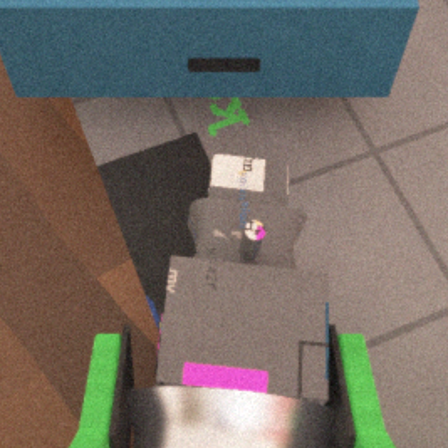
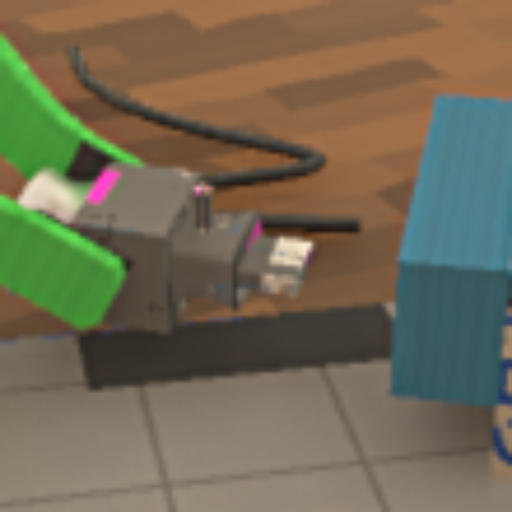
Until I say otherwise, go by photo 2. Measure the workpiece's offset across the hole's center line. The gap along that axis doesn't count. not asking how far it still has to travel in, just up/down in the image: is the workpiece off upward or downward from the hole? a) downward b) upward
a
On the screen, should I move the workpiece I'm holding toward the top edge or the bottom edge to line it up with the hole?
top
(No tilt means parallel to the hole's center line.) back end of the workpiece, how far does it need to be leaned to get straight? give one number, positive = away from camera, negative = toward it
-4°
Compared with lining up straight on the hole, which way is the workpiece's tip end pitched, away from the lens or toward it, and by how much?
Toward the lens, 4°
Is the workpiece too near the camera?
Yes
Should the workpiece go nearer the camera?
No
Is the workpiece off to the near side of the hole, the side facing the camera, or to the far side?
near
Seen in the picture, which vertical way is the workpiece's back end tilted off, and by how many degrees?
Up, 2°
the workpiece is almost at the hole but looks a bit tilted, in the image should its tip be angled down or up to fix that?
its tip should be angled up.
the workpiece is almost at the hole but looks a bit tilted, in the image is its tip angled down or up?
its tip is angled down.
